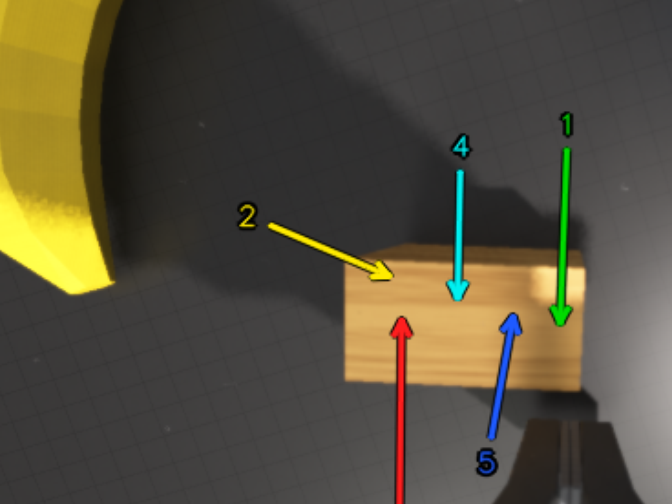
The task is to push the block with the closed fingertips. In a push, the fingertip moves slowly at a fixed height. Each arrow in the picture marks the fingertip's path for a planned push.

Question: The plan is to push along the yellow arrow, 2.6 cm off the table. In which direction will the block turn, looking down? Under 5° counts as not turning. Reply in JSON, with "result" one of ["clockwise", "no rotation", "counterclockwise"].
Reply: {"result": "no rotation"}
